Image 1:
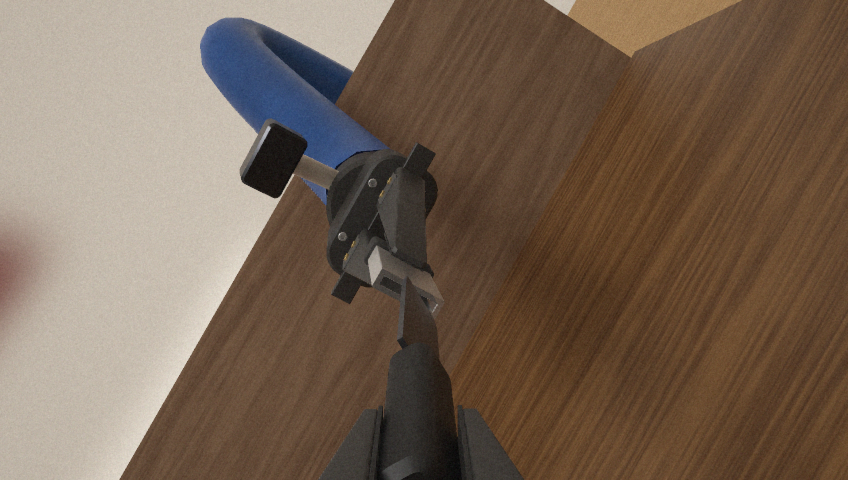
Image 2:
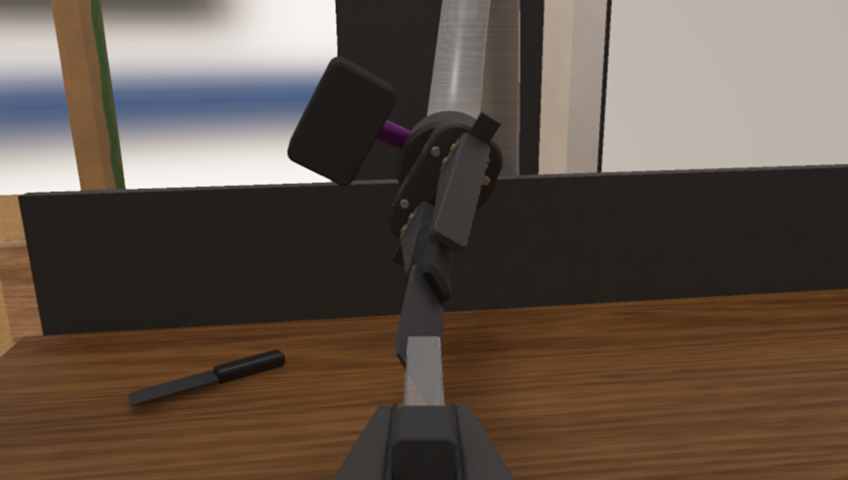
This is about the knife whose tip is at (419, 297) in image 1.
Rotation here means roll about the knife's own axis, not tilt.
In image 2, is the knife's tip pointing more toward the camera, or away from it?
Toward

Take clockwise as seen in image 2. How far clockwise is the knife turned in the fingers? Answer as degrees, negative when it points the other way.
30.1

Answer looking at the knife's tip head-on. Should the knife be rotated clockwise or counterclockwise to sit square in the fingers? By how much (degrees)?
Counterclockwise, 30.1 degrees

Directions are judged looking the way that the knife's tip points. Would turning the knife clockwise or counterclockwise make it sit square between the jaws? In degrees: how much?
Clockwise, 30.1 degrees
